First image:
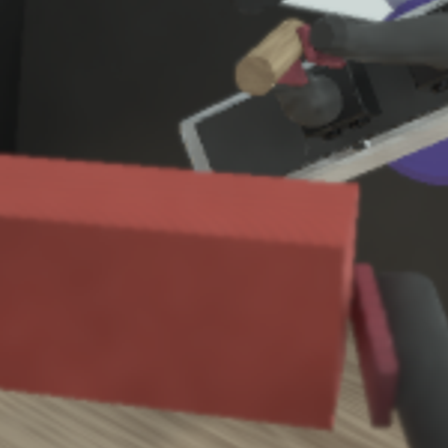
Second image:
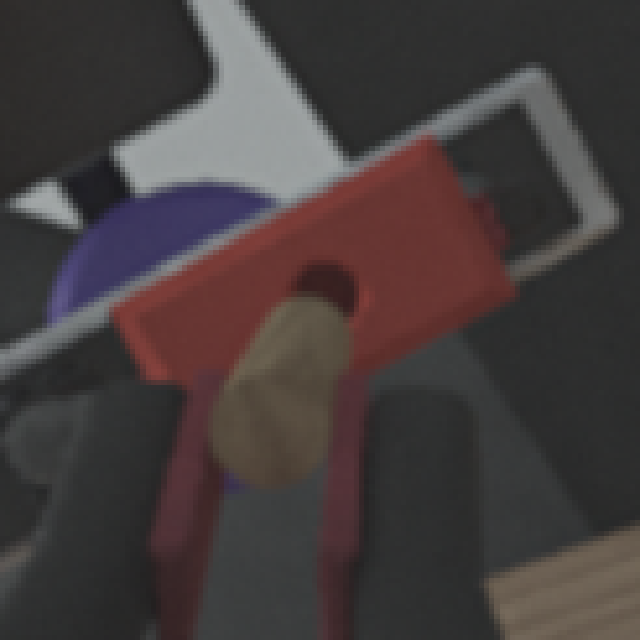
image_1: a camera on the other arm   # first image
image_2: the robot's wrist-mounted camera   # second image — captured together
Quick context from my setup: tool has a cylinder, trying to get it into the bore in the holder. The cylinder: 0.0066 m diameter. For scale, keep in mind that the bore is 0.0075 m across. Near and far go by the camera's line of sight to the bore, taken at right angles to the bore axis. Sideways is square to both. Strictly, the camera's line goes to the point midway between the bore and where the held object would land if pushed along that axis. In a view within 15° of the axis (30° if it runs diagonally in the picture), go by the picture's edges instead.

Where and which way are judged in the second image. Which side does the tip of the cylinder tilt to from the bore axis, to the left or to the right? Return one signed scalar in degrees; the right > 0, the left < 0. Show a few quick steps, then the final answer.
Tip at (306, 342)
20 mm back along its center line: (284, 396)
If it were straight, that would be at (295, 369)
The difference has a component of 11.6 px to the left
At about 16.69 px/mm, that's 11.6 / 16.69 = 0.7 mm
Its back end leans asin(0.7 / 20) = 2° that way, so its tip points to the right
=> 2
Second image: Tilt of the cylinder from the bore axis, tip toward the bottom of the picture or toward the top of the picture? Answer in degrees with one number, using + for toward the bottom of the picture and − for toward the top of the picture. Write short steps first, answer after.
Tip at (306, 342)
20 mm back along its center line: (284, 396)
If it were straight, that would be at (295, 369)
The difference has a component of 27.0 px toward the bottom of the picture
At about 16.58 px/mm, that's 27.0 / 16.58 = 1.6 mm
Its back end leans asin(1.6 / 20) = 5° that way, so its tip points toward the top of the picture
=> -5
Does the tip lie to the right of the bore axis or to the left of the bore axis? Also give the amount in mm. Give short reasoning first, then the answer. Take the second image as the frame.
Tip at (306, 342), bore at (325, 297)
Gap along the axis ≈ 61.1 mm
Pushed straight in, it lands at (325, 297)
Its miss has a component of 0.0 px to the right
Scale that way ≈ 9.32 px/mm
Offset = 0.0 / 9.32 = 0.0 mm
=> 0.0 mm
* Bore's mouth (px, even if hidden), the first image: (157, 246)
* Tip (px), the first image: (254, 75)
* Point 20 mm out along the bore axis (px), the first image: (198, 174)
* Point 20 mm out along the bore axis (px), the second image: (321, 308)
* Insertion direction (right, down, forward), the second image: [-0.03, -0.12, 0.99]
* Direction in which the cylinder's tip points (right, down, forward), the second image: [0.01, -0.20, 0.98]
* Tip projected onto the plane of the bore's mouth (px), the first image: (157, 246)
